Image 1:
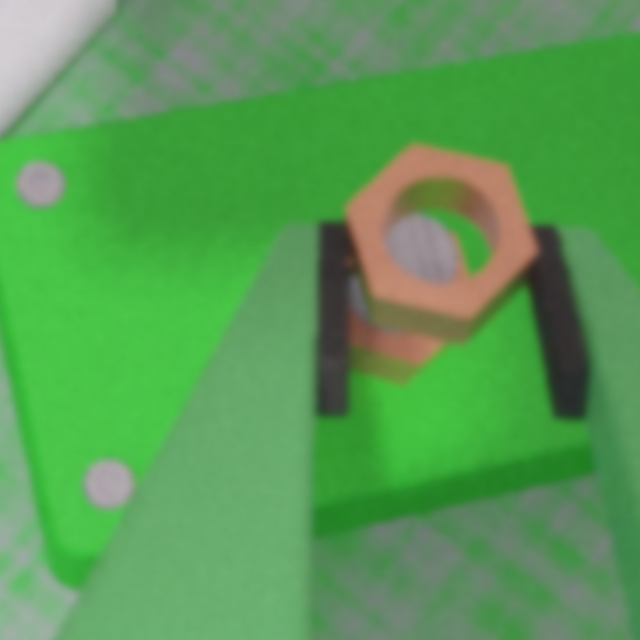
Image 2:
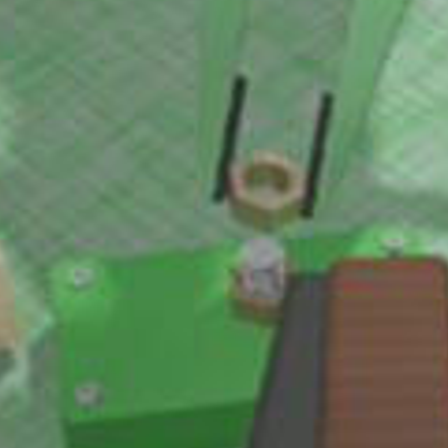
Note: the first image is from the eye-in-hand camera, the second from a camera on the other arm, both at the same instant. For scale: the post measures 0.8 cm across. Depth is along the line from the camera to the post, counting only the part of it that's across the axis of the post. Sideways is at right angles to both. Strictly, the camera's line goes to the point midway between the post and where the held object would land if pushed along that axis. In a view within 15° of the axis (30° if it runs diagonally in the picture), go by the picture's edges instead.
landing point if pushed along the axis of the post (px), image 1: (415, 299)
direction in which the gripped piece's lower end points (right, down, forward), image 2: [-0.17, 0.70, 0.69]
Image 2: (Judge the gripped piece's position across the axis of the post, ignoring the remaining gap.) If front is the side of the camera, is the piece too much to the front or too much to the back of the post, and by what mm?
Too much to the back, 4 mm.
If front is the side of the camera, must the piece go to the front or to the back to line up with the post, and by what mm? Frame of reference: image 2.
To the front, 4 mm.
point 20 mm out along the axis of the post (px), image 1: (463, 160)
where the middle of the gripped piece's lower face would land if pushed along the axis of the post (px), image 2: (264, 235)
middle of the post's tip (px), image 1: (413, 255)
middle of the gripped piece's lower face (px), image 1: (436, 262)
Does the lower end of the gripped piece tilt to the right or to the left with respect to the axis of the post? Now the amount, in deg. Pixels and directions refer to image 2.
left, 8°
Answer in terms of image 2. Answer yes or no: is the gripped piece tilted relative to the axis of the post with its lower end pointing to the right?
no
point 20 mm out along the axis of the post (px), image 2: (260, 177)
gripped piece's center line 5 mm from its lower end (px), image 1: (440, 238)
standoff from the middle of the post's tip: 0.9 cm
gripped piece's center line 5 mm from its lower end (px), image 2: (266, 186)
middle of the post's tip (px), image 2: (262, 250)
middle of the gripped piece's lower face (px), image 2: (263, 204)
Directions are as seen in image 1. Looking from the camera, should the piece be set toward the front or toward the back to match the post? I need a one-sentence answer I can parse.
It should be set toward the back.
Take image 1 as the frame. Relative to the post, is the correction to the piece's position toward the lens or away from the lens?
Away from the lens
